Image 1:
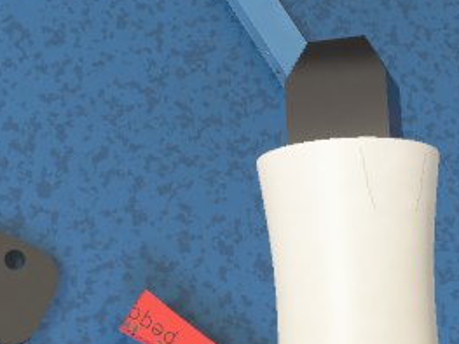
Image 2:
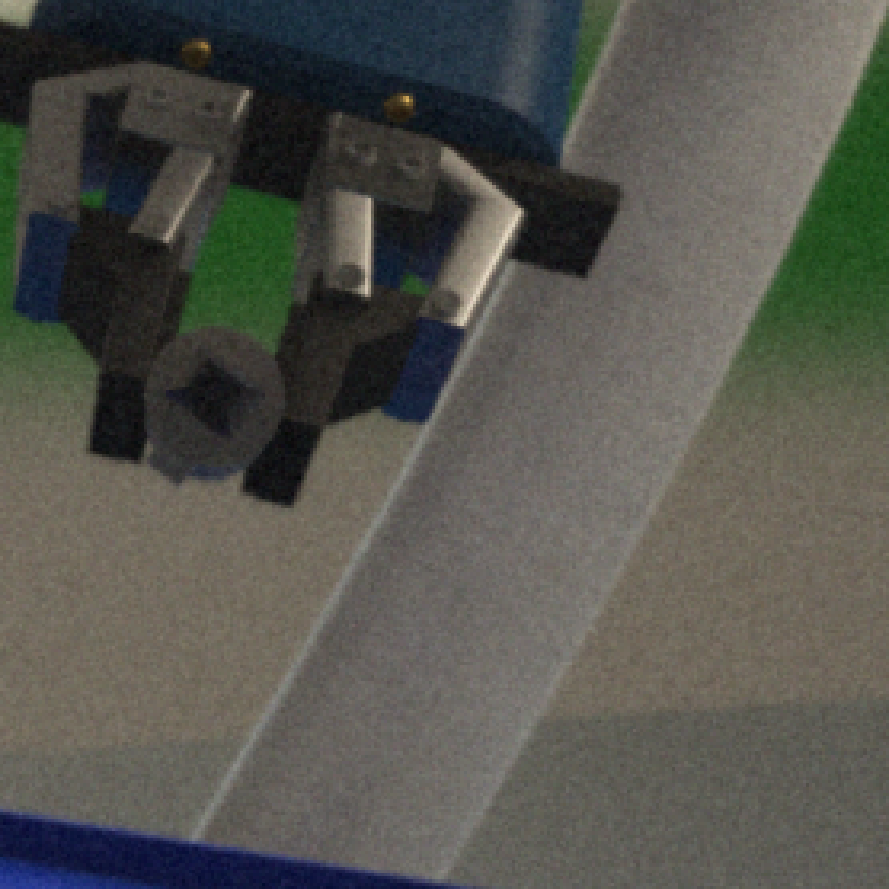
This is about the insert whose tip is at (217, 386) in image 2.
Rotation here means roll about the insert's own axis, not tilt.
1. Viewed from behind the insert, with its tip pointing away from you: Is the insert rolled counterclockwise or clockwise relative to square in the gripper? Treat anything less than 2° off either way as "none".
Counterclockwise
